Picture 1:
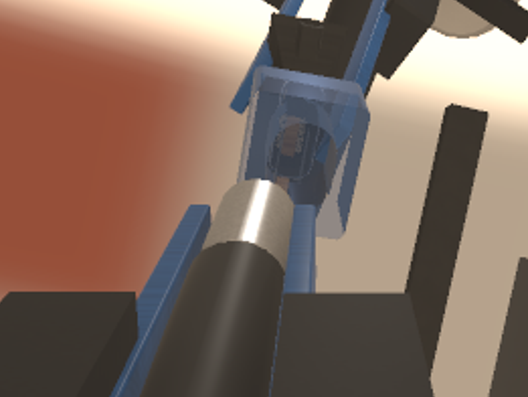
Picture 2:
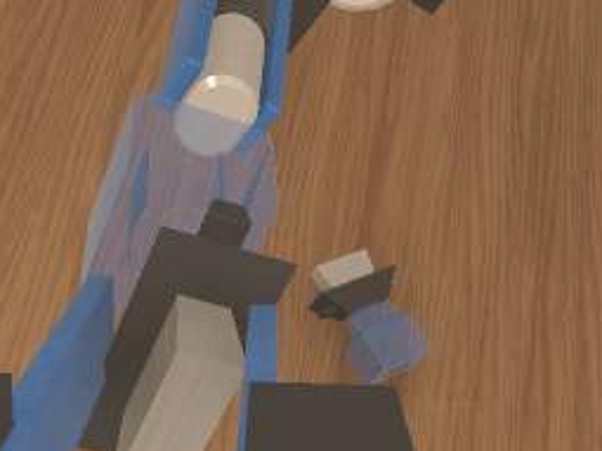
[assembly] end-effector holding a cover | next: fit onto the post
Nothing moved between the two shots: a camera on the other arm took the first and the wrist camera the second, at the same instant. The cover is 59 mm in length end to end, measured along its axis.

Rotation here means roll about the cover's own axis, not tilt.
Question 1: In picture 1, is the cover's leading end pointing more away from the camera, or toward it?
toward

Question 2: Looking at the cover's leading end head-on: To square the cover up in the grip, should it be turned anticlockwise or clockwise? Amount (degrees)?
21 degrees clockwise

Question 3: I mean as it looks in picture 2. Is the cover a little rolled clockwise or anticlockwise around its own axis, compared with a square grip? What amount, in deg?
21 degrees clockwise
